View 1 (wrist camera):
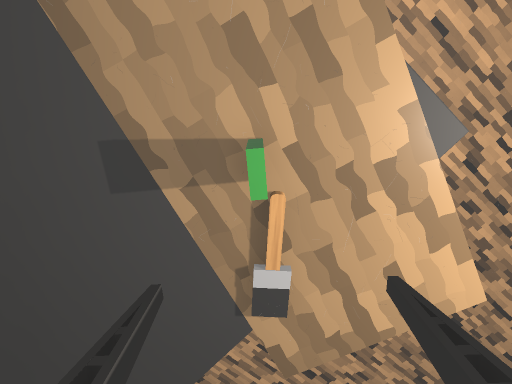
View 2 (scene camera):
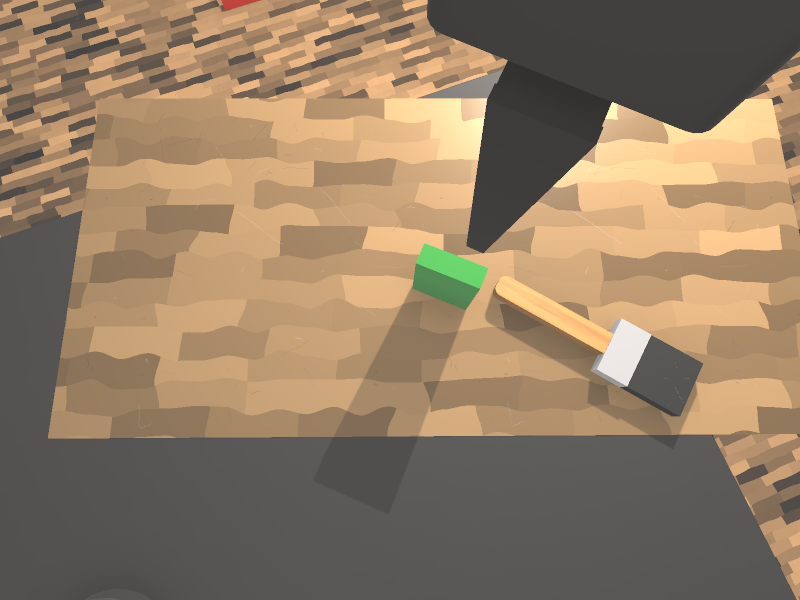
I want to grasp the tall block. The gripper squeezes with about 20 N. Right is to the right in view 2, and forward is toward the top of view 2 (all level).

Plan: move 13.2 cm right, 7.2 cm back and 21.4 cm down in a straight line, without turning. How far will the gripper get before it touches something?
All the way
